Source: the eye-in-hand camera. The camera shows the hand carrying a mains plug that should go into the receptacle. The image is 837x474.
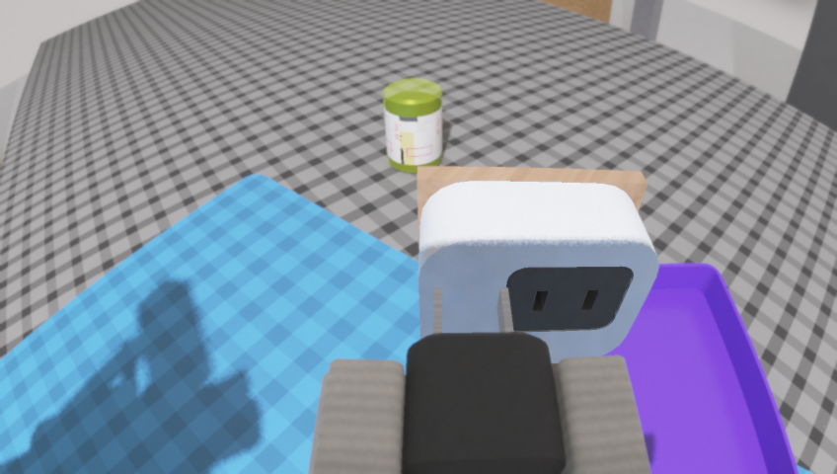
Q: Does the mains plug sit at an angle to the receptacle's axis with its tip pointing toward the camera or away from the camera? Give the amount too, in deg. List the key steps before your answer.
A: If it were straight, the mains plug would be seen about 51° from end-on
It's seen about 51° from end-on
Its rear end leans 51 - 51 = 0°
Final answer: 0 degrees

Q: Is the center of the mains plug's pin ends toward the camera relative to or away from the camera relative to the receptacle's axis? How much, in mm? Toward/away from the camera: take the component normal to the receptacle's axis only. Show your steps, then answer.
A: Tip at x=470, y=296, receptacle at x=565, y=301
Gap along the axis ≈ 10.4 mm
Pushed straight in, it lands at x=467, y=258
Its miss has a component of 58.8 px toward the camera
Scale that way ≈ 2.87 px/mm
Offset = 58.8 / 2.87 = 20.5 mm
Final answer: Toward, 20.5 mm

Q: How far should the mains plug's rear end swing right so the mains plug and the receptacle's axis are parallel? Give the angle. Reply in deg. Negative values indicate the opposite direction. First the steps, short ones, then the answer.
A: Tip at x=470, y=296
30 mm back along its center line: x=477, y=441
If it were straight, that would be at x=477, y=441
The difference has a component of 0.2 px right
At about 6.27 px/mm, that's 0.2 / 6.27 = 0.0 mm
Its rear end leans asin(0.0 / 30) = 0° that way
Final answer: 0

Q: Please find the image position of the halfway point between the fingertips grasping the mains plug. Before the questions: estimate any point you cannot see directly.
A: x=476, y=396

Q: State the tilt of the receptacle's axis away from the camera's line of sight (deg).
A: 53 degrees

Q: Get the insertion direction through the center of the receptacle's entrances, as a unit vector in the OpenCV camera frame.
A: [0.02, -0.69, 0.72]
